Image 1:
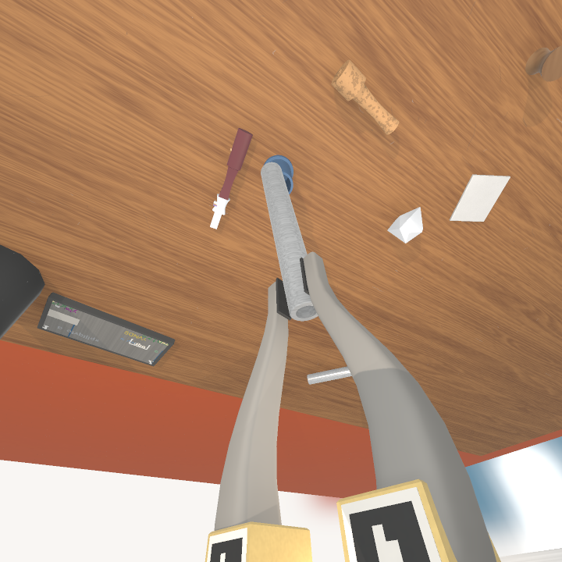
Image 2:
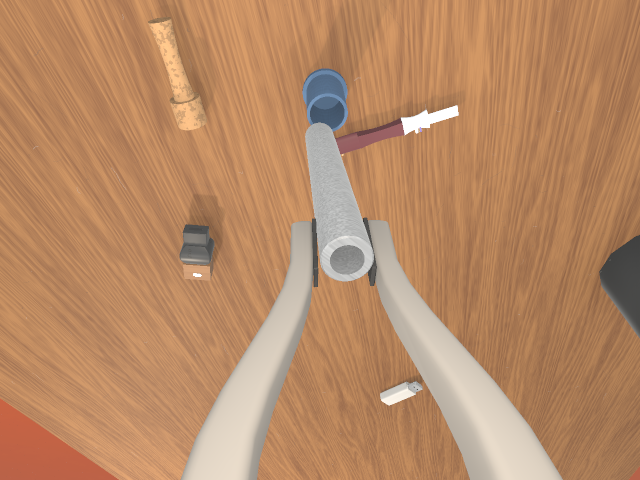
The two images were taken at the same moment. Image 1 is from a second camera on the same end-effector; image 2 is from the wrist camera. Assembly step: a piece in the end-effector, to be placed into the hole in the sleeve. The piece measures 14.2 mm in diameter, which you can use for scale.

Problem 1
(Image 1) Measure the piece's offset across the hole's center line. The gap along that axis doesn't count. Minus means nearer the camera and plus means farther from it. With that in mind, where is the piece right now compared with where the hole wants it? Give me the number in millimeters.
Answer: -10 mm
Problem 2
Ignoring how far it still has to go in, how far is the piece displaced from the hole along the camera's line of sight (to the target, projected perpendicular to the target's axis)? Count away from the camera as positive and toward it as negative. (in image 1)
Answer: -10 mm
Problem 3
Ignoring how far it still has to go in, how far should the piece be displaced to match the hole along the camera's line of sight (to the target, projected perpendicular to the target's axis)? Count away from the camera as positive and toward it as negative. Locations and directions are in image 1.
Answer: +10 mm
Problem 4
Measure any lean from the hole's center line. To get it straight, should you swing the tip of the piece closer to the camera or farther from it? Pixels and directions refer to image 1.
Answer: farther
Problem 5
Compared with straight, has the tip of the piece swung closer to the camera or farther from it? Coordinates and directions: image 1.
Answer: closer
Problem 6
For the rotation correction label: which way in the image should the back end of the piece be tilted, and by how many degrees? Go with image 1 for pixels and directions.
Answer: Left, 6°
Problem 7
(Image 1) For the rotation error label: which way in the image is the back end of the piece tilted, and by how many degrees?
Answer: Right, 6°
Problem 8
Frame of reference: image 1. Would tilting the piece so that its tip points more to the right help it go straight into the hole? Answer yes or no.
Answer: yes
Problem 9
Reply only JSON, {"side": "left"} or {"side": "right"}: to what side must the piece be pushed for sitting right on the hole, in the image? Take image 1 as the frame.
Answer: {"side": "right"}
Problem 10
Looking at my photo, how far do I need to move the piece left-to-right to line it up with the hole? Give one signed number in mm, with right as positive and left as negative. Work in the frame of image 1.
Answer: +5 mm
